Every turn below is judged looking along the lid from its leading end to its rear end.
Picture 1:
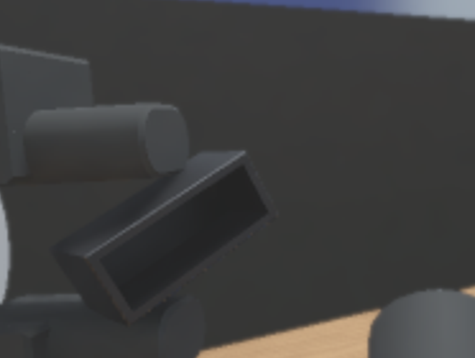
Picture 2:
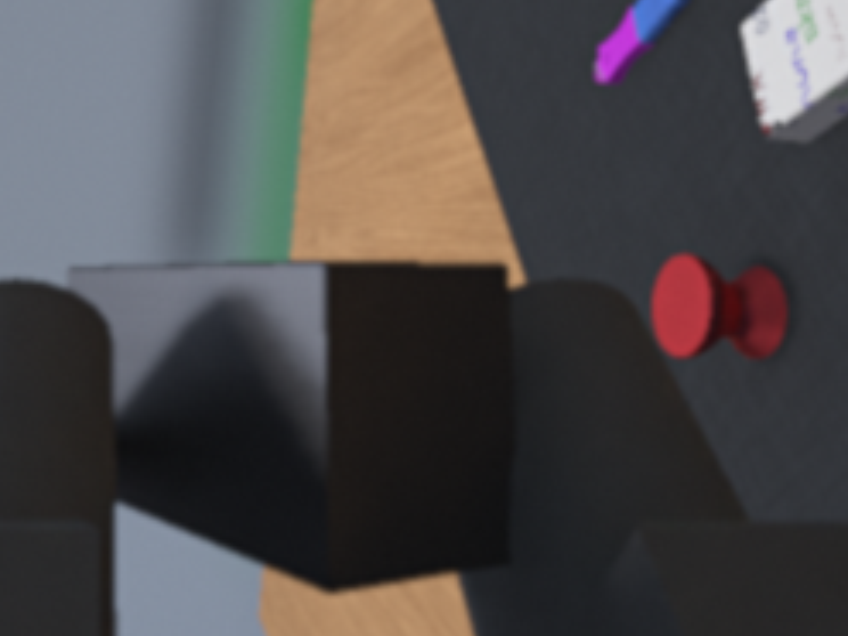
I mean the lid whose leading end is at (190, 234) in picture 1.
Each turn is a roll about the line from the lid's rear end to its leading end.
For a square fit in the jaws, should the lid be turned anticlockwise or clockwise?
Clockwise
